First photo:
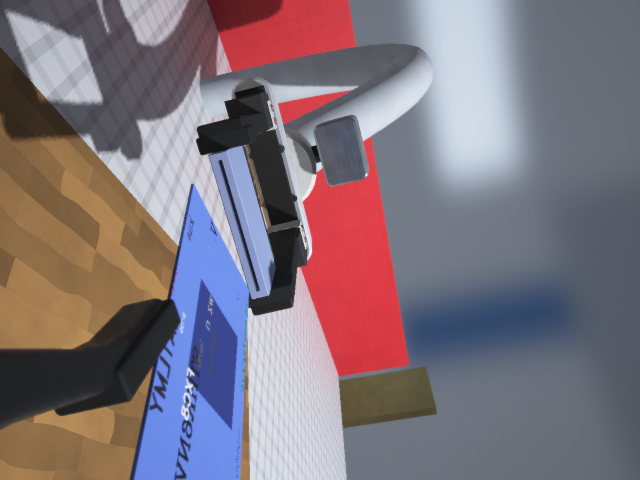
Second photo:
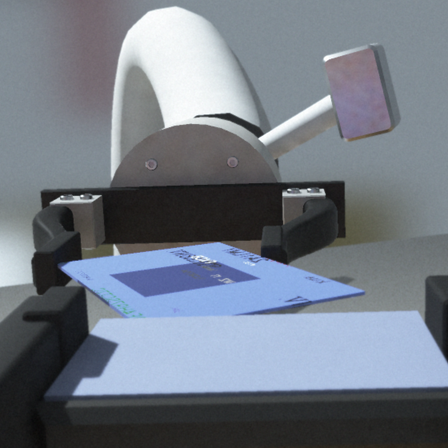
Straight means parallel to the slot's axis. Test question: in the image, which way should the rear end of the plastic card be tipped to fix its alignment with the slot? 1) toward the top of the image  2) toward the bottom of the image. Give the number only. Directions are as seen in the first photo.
1
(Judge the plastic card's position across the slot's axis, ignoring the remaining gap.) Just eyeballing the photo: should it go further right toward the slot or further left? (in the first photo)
It should go further right.
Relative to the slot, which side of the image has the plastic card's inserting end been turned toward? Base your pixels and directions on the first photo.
Left
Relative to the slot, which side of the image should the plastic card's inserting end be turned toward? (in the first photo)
Right
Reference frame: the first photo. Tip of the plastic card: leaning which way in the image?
Left
